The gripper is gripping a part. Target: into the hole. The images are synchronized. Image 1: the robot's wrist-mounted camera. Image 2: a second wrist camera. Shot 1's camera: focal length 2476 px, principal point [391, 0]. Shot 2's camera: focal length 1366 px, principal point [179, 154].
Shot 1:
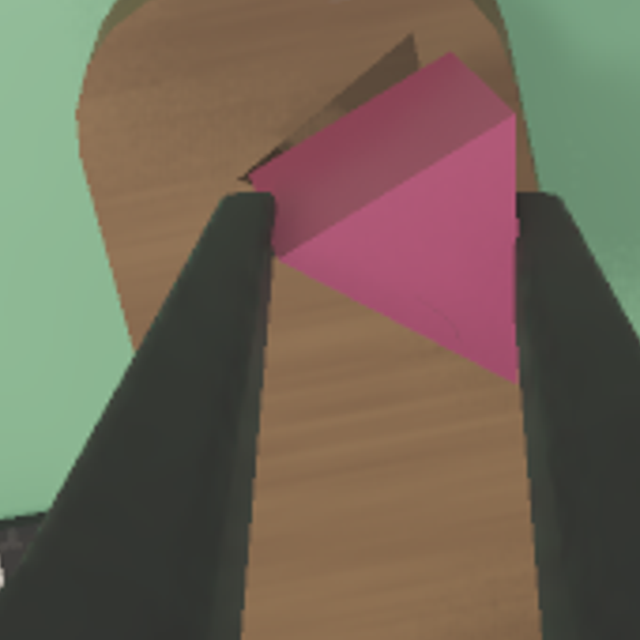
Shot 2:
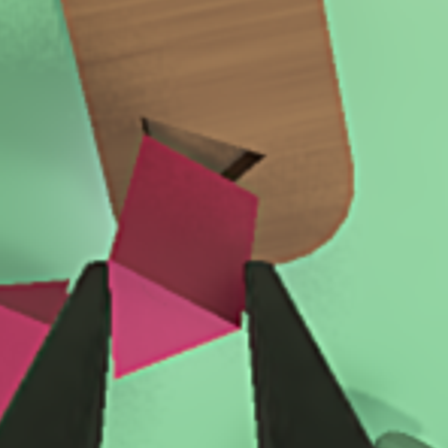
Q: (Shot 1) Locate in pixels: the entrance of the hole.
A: [369, 153]
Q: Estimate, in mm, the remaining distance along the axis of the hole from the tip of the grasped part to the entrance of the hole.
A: 5.9 mm
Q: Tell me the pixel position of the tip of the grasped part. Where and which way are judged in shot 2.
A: [183, 192]
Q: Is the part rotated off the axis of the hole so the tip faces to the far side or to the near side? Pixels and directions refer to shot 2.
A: Near side
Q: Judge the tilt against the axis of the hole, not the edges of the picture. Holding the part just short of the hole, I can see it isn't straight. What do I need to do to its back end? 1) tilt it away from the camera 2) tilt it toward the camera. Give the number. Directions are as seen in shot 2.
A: 2
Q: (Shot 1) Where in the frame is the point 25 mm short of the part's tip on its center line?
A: [429, 240]
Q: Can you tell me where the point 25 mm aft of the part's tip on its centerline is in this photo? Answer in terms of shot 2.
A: [158, 303]
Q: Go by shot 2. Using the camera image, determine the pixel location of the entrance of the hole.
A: [191, 170]
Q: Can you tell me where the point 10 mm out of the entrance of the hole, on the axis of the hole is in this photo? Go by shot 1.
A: [368, 206]
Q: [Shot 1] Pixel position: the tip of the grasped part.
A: [384, 169]
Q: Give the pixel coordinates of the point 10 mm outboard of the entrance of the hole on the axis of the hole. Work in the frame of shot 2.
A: [192, 195]
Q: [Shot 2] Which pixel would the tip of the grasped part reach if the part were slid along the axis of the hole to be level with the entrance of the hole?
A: [183, 178]
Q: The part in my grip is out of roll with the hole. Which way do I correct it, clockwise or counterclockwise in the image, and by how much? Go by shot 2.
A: Counterclockwise, by 12°.
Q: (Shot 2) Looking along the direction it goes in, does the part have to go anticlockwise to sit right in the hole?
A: Yes
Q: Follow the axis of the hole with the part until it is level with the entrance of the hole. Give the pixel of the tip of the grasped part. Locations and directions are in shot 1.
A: [385, 139]
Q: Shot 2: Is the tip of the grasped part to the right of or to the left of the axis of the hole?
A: Left
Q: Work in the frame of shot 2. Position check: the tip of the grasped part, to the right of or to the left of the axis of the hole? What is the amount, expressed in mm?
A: Left, 1.2 mm
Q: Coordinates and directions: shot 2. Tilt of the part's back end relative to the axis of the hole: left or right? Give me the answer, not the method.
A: Left
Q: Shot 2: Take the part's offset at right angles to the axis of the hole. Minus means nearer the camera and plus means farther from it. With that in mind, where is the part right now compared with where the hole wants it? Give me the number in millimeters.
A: +1.2 mm
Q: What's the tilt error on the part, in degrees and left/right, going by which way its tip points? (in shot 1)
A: 7° left
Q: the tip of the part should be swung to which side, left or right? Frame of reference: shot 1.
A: right
